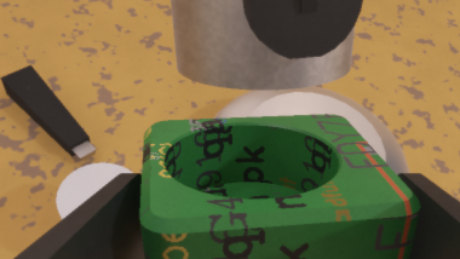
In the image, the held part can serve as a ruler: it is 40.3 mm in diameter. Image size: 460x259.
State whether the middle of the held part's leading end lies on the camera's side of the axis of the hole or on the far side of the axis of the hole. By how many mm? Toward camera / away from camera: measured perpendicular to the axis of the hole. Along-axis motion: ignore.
Far side, 11.0 mm

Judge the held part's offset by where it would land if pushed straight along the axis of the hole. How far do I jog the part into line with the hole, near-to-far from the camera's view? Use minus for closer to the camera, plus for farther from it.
-11.0 mm

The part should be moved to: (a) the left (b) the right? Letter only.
a

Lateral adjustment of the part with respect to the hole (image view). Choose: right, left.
Left

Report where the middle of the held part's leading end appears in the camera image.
(263, 64)

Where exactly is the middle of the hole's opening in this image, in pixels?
(252, 154)

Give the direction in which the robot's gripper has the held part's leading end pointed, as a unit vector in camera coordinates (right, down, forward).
[0.00, 0.85, 0.52]

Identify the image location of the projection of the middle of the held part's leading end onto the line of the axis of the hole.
(253, 77)

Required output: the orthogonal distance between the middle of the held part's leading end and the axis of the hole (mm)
11.2 mm
